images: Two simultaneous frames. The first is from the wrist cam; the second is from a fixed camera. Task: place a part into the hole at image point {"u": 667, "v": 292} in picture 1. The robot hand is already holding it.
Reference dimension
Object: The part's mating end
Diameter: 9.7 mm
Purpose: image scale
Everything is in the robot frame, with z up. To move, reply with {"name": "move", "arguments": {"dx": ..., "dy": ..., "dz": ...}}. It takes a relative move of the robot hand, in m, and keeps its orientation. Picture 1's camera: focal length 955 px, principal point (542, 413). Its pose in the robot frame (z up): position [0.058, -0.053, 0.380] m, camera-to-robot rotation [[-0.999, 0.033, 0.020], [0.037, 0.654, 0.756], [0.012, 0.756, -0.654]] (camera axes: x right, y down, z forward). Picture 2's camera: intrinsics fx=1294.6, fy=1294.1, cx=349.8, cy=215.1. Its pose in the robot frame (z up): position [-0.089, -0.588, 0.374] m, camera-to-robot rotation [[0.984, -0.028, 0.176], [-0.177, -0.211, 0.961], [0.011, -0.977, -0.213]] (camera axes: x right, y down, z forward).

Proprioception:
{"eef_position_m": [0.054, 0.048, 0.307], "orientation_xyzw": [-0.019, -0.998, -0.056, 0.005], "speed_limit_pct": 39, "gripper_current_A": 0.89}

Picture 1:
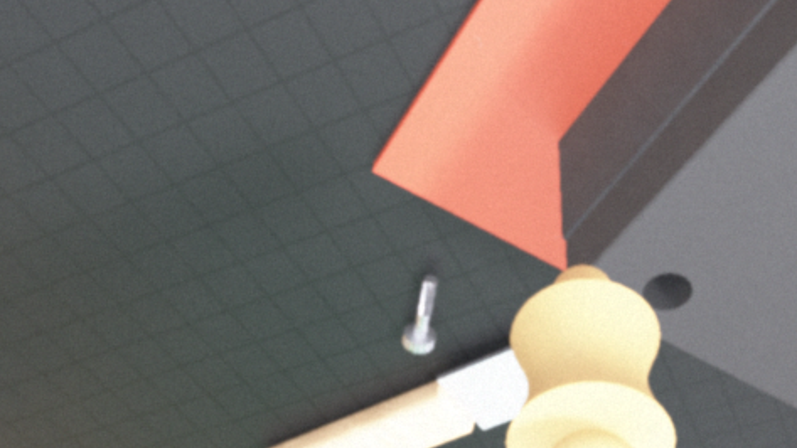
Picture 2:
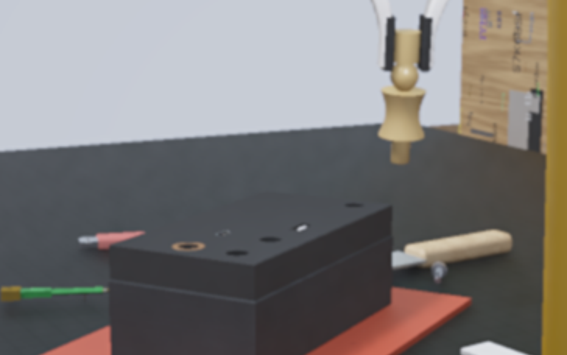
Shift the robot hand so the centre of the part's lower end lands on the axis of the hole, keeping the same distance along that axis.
{"name": "move", "arguments": {"dx": -0.019, "dy": 0.027, "dz": 0.000}}
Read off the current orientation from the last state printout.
[-0.019, -0.998, -0.056, 0.005]
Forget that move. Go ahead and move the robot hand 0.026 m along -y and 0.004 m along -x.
{"name": "move", "arguments": {"dx": -0.004, "dy": -0.026, "dz": 0.000}}
